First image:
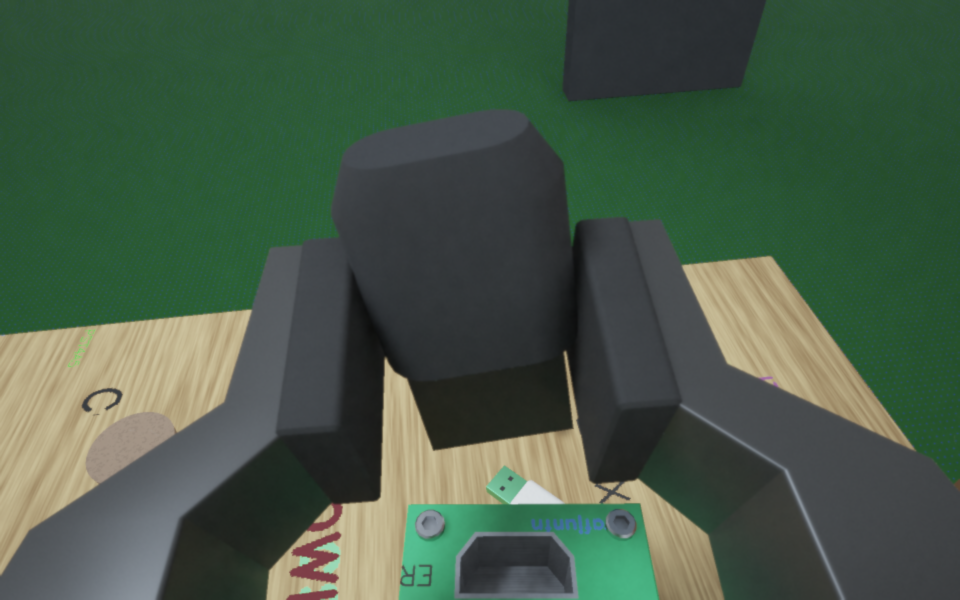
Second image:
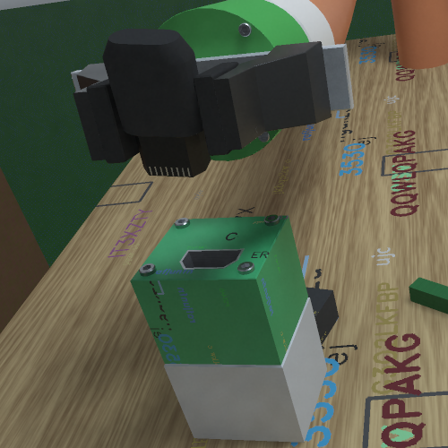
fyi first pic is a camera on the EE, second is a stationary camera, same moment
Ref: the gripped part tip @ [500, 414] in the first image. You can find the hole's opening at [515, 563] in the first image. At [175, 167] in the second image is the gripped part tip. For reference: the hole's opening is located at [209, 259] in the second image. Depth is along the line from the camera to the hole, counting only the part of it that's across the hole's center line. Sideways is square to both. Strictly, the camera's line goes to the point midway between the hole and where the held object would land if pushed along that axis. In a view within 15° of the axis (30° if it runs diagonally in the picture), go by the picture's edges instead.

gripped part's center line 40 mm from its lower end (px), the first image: [449, 200]
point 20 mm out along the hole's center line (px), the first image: [516, 521]
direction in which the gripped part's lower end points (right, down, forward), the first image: [0.18, 0.78, 0.61]
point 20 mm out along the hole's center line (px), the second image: [195, 216]
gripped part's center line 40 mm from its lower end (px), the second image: [150, 61]
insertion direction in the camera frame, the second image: [0.14, 0.82, 0.55]
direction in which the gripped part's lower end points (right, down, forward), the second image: [0.01, 0.75, 0.66]
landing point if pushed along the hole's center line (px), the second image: [209, 269]
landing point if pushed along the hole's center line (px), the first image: [501, 530]
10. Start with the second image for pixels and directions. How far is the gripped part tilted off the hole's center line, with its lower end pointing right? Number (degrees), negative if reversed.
-4.1
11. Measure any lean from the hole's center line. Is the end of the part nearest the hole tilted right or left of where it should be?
left
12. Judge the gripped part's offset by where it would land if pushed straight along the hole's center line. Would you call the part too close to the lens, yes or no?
Yes
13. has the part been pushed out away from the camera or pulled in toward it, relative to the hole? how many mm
pulled in toward the camera, 7.5 mm
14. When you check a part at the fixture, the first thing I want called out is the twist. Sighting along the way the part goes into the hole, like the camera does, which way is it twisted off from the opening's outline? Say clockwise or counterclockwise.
counterclockwise
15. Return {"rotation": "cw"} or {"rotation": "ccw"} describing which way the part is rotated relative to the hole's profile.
{"rotation": "ccw"}
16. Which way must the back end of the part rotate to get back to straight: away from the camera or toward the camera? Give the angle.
Away from the camera, 9.9°
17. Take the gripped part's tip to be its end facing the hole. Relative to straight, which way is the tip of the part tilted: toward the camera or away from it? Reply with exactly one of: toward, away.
away
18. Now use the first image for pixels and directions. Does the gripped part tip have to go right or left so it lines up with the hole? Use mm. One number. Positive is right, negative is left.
3.0
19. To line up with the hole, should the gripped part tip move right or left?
right
